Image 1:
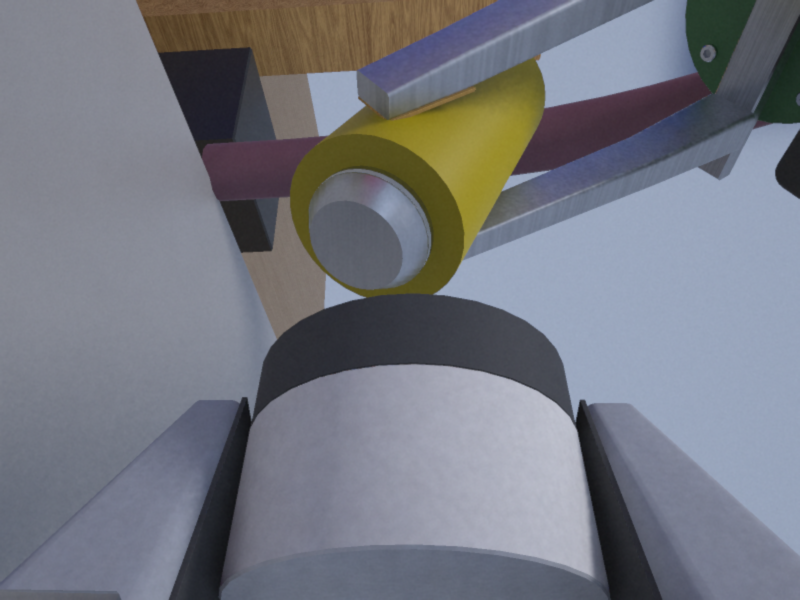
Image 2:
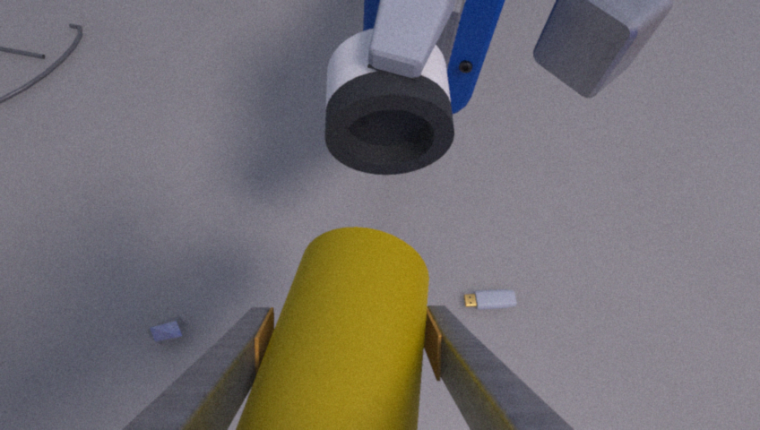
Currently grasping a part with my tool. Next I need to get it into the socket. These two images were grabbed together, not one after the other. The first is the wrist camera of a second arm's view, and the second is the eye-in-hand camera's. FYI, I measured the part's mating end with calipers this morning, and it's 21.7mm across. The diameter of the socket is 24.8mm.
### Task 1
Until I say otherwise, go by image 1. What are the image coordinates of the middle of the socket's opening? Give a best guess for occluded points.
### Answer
(411, 391)
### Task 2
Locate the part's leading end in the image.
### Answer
(355, 247)
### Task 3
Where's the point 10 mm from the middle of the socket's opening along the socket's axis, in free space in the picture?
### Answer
(411, 326)
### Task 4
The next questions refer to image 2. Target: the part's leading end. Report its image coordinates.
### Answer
(369, 254)
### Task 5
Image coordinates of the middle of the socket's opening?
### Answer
(389, 139)
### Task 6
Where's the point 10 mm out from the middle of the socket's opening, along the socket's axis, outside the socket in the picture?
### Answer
(391, 170)
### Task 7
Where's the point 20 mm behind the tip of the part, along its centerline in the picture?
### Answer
(355, 317)
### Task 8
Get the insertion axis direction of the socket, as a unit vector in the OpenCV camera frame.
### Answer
[-0.03, -0.89, 0.46]
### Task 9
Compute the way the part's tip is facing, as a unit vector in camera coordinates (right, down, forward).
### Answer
[0.14, -0.64, 0.75]
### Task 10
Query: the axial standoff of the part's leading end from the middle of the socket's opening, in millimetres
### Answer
30.7
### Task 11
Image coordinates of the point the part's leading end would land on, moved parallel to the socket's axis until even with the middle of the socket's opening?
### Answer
(367, 158)
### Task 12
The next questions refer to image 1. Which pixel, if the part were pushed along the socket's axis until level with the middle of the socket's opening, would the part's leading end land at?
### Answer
(341, 415)
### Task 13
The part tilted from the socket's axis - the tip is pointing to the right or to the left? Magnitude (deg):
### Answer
22 degrees left
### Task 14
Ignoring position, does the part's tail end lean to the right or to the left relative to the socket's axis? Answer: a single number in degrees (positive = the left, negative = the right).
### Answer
-22
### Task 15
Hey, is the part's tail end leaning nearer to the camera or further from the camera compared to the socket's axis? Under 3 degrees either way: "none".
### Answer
further
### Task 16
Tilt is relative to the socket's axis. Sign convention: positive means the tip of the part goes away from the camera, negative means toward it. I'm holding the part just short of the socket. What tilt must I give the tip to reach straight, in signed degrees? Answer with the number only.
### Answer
10
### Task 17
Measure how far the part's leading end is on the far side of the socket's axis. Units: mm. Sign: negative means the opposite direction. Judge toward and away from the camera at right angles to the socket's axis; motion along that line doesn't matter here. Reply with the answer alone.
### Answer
6.3
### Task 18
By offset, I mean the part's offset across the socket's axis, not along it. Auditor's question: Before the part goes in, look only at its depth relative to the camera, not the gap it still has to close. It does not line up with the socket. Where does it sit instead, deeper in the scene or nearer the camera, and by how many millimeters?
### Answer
Deeper in the scene, 6.3 mm
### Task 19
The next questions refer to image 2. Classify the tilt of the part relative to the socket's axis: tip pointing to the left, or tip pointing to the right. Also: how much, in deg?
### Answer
9 degrees right
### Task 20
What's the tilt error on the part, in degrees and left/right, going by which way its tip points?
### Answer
9° right
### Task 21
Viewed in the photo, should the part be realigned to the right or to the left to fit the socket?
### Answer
Right
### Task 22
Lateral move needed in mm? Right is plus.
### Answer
6.5 mm
